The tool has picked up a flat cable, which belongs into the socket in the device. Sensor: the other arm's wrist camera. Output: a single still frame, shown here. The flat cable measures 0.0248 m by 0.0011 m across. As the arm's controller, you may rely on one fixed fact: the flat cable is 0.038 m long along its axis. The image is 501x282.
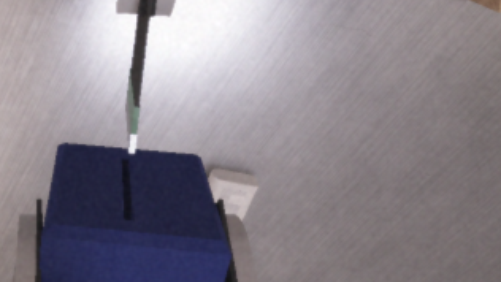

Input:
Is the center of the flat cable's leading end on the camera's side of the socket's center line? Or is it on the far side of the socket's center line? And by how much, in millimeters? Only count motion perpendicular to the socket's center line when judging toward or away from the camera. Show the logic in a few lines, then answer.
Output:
Leading end at (129, 128), socket at (126, 186)
Gap along the axis ≈ 10.8 mm
Pushed straight in, it lands at (123, 169)
Its miss has a component of 15.9 px away from the camera
Scale that way ≈ 2.21 px/mm
Offset = 15.9 / 2.21 = 7.2 mm
=> Far side, 7.2 mm

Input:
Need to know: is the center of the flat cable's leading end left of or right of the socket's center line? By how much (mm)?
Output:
Left, 1.2 mm

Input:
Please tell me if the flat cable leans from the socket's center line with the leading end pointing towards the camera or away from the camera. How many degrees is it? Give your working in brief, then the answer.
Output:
Leading end at (129, 128)
20 mm back along its center line: (140, 39)
If it were straight, that would be at (141, 40)
The difference has a component of 0.7 px away from the camera
At about 1.37 px/mm, that's 0.7 / 1.37 = 0.5 mm
Its back end leans asin(0.5 / 20) = 1° that way, so its leading end points towards the camera
=> Towards, 1 degree
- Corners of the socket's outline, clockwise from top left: (121, 158), (128, 158), (133, 219), (124, 218)
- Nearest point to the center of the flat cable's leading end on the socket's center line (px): (132, 143)
